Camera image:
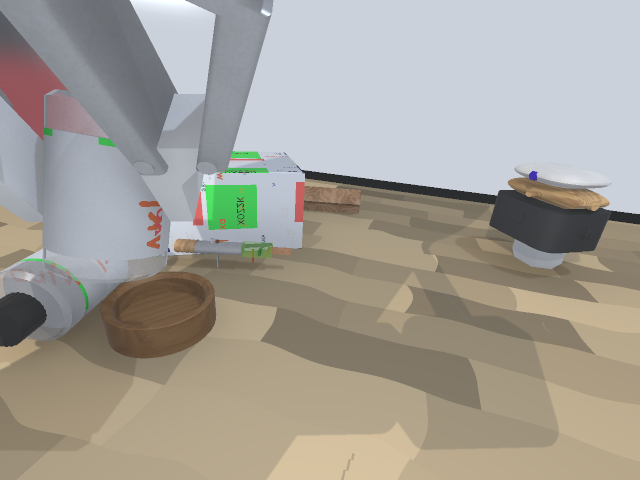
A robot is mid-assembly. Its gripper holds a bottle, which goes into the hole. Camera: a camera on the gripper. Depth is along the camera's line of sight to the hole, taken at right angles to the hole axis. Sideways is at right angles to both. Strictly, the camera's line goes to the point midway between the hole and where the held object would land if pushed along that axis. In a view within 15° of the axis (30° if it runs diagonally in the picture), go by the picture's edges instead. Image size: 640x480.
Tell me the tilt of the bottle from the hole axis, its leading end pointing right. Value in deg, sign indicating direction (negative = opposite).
-12
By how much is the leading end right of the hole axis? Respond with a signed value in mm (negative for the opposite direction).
-15.5
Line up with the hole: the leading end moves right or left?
Right
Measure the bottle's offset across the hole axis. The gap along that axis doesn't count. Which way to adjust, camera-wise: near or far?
Far.
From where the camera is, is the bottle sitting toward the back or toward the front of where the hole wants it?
front
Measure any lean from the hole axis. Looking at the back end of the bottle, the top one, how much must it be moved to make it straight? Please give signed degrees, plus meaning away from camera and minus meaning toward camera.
-7°
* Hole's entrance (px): x=160, y=296
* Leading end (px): x=109, y=266
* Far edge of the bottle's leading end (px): x=108, y=253
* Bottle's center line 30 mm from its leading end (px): x=114, y=179
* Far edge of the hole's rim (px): x=155, y=276
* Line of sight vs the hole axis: 59°
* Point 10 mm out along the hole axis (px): x=157, y=277
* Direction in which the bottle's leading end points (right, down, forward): [-0.17, 0.97, 0.19]
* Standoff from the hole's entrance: 33.2 mm
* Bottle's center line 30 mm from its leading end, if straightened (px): x=90, y=180
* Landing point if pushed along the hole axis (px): x=126, y=342
